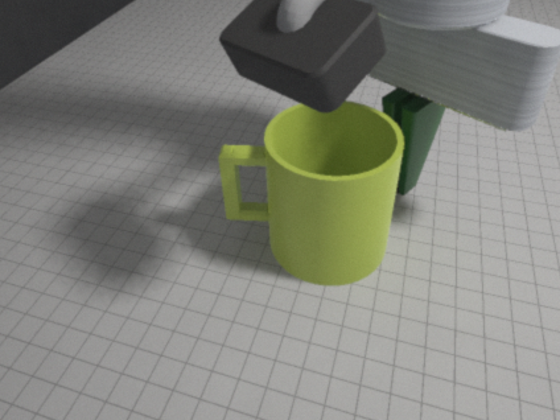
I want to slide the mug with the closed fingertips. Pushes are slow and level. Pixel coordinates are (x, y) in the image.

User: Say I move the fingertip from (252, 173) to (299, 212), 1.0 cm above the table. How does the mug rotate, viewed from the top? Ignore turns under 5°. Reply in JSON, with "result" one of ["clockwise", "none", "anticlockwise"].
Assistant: {"result": "none"}
